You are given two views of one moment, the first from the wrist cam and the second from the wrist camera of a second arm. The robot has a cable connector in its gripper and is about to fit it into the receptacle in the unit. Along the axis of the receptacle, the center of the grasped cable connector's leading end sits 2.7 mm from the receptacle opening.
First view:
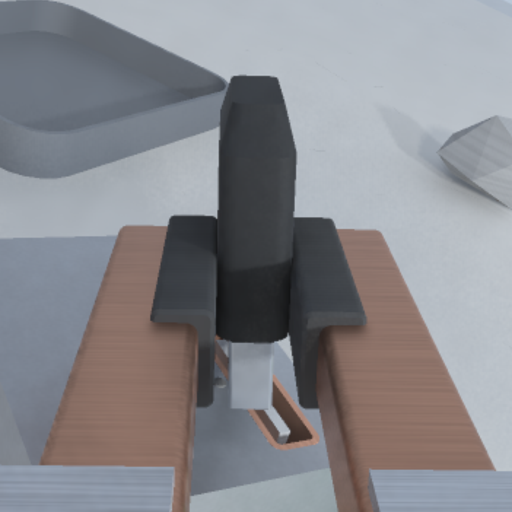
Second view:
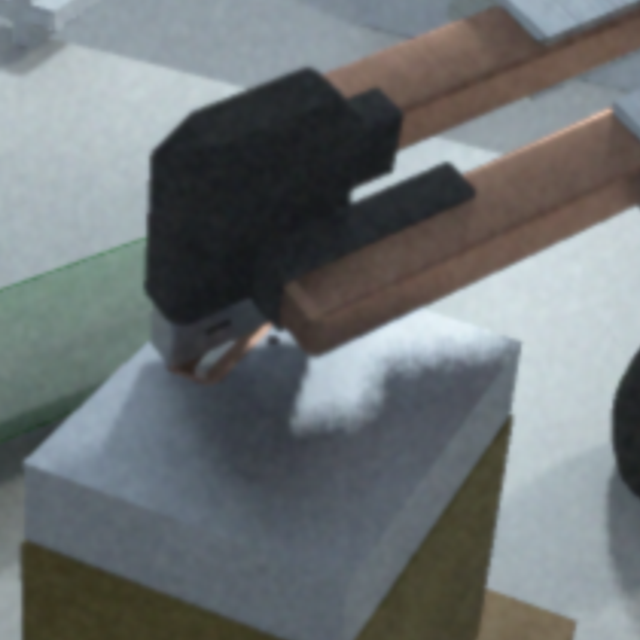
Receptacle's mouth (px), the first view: [252, 379]
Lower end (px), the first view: [247, 362]
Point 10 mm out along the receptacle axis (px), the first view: [269, 329]
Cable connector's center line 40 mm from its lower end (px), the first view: [255, 116]
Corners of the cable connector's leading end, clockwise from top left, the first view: [228, 322], [264, 322], [271, 410], [228, 410]
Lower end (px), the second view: [239, 319]
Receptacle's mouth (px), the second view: [236, 328]
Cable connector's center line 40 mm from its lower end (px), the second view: [260, 127]
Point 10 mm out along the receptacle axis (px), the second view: [239, 272]
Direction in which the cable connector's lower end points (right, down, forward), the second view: [-0.13, 0.63, 0.76]
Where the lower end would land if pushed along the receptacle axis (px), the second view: [238, 334]
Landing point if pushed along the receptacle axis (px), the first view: [243, 375]
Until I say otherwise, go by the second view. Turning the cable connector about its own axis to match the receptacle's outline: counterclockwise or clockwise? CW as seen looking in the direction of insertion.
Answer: Counterclockwise
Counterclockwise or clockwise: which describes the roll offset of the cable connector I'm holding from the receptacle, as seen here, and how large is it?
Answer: Clockwise, 28°.
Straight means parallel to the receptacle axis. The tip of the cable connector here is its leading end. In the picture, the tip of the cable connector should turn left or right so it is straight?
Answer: right
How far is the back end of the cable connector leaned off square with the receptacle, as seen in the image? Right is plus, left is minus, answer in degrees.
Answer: 2°
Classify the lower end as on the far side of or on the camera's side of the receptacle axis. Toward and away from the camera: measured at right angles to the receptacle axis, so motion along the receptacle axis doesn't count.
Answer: Camera's side
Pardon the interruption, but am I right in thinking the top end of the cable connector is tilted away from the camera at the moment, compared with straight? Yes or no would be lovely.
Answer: No
